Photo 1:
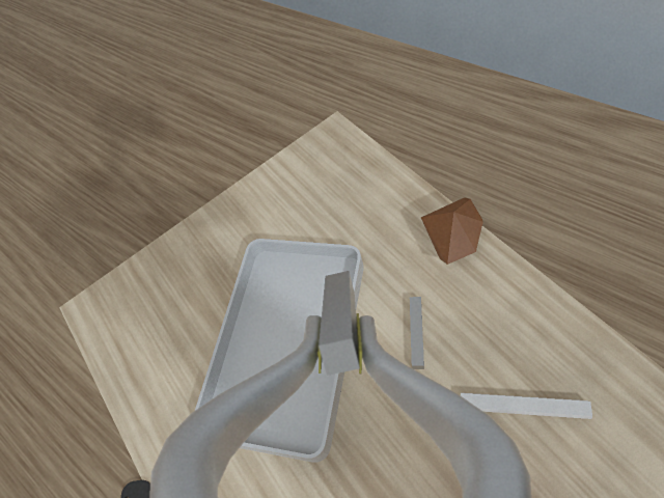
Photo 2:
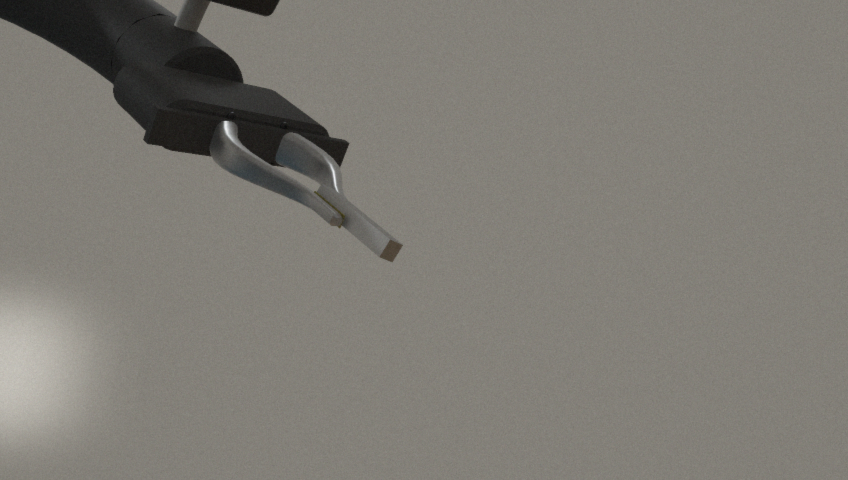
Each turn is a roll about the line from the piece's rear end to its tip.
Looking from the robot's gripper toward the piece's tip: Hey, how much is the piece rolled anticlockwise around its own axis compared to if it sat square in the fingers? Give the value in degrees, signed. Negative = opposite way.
13.5

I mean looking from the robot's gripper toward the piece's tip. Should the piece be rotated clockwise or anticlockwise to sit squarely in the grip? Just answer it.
clockwise

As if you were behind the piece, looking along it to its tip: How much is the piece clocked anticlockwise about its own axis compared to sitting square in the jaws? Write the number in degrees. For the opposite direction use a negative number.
13.5

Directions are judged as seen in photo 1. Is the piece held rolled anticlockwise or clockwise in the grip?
anticlockwise
